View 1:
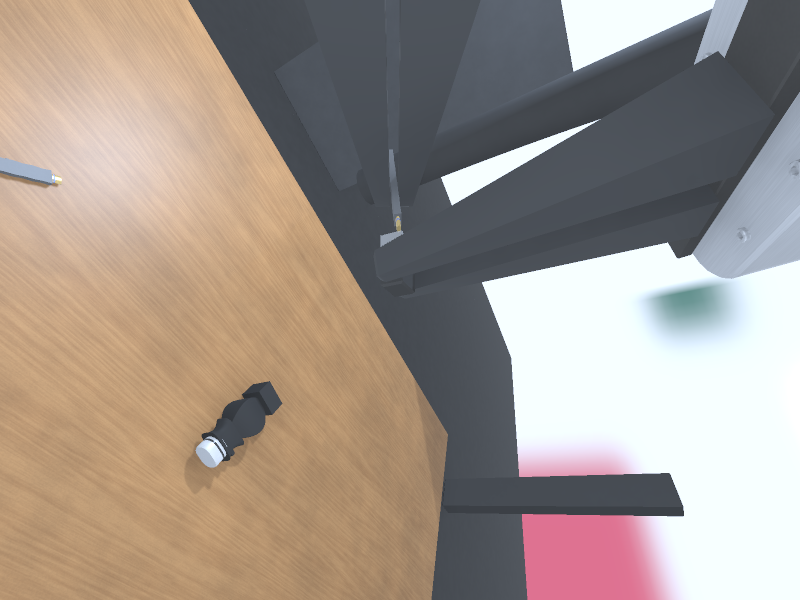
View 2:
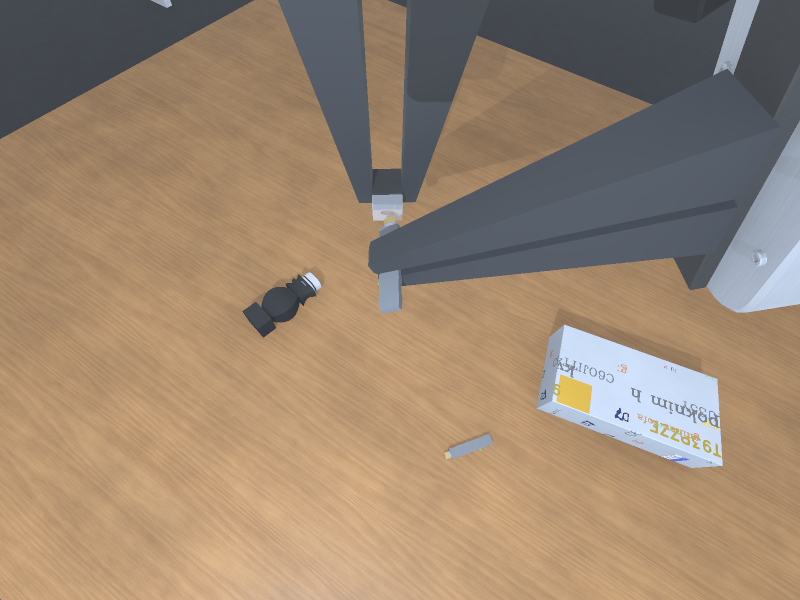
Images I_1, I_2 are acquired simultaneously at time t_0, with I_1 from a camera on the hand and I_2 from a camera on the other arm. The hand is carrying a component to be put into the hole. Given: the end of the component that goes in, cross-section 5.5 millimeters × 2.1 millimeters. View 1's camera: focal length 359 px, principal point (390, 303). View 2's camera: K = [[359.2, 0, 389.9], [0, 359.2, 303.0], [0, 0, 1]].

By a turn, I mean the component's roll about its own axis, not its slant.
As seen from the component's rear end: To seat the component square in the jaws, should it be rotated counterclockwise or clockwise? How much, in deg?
0°
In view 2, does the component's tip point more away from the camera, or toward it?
Away
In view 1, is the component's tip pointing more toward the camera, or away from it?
Toward
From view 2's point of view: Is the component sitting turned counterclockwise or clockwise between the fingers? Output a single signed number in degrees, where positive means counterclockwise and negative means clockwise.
0
